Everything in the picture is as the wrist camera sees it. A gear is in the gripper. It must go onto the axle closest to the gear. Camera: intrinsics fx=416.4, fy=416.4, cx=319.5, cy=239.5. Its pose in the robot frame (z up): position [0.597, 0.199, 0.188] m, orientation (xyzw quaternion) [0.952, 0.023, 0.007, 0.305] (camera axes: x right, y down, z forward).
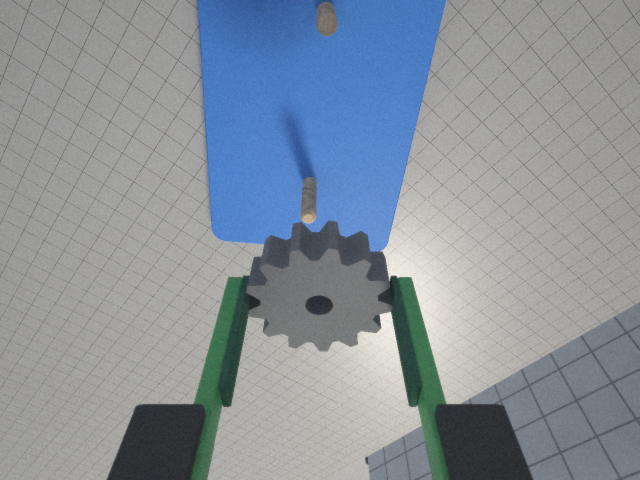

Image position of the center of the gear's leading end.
x=319, y=275
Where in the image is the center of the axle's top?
x=308, y=218
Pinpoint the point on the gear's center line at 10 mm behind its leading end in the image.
x=319, y=297
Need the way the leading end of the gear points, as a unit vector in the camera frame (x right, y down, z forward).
[0.01, -0.61, 0.79]
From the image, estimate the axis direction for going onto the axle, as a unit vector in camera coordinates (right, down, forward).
[0.00, -0.58, 0.81]
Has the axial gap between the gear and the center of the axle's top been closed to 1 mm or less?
no
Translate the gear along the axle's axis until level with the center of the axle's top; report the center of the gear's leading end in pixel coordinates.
x=319, y=206
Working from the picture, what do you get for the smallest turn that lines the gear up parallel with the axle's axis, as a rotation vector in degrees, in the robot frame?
[-2, 1, 0]
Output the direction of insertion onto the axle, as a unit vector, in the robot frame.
[0.00, 0.00, -1.00]
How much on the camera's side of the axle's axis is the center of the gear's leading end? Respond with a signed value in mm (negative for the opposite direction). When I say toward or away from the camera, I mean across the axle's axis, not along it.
5.8
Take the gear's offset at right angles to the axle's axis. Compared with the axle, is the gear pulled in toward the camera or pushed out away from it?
Pulled in
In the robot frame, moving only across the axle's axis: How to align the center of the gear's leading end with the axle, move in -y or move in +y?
-y
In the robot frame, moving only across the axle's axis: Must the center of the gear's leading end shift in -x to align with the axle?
yes
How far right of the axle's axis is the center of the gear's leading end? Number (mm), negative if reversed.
4.8
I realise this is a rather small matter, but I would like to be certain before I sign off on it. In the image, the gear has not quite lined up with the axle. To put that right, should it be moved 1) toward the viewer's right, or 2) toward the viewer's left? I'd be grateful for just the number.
2
